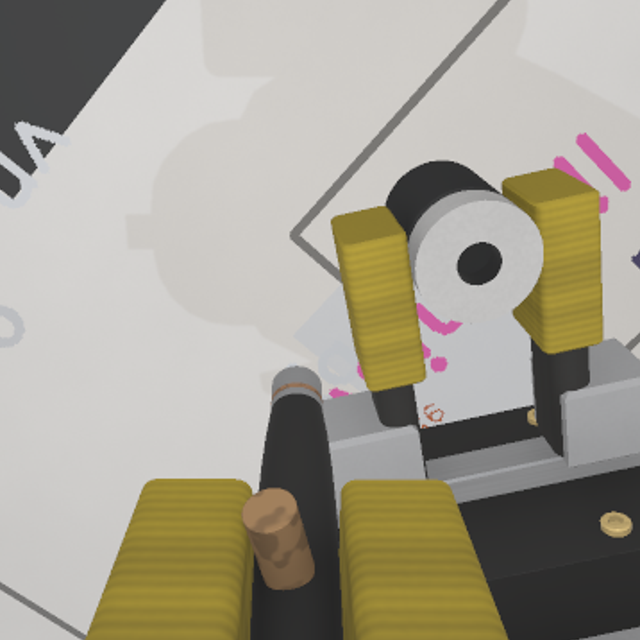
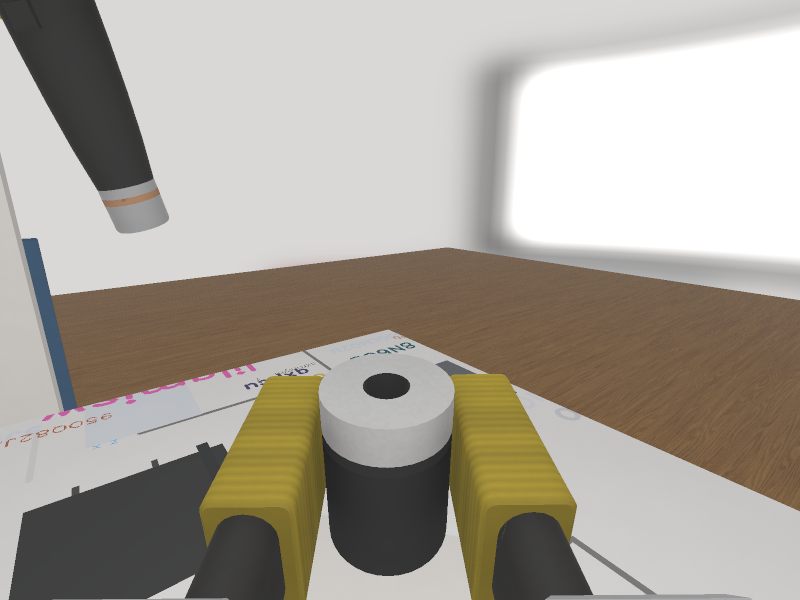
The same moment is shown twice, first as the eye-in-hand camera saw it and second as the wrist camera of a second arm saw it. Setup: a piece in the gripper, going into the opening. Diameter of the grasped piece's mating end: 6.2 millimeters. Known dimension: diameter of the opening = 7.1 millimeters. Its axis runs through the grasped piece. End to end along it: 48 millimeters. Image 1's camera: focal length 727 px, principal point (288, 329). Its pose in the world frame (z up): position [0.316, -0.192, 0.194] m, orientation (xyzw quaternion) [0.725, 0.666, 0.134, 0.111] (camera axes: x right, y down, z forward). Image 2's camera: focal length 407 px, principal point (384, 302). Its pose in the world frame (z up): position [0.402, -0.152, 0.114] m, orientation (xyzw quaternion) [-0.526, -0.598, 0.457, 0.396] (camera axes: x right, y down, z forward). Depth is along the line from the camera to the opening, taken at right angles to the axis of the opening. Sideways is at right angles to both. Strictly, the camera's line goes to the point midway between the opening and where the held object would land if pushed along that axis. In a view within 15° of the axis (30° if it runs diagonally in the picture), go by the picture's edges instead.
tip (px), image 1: (296, 384)
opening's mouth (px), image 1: (479, 264)
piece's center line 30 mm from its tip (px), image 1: (296, 594)
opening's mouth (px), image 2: (386, 385)
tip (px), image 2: (144, 224)
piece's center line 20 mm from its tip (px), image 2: (63, 39)
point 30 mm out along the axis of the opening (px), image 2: (384, 175)
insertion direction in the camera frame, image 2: [0.01, 0.93, 0.36]
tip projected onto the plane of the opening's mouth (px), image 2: (180, 387)
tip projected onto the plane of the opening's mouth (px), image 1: (285, 306)
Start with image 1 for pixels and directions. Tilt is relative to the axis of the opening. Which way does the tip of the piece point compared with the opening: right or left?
Right
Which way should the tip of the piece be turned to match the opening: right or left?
Left
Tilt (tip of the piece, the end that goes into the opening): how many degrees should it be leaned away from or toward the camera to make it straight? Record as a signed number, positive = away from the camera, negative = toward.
7°
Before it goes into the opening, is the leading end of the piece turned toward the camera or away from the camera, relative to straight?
toward
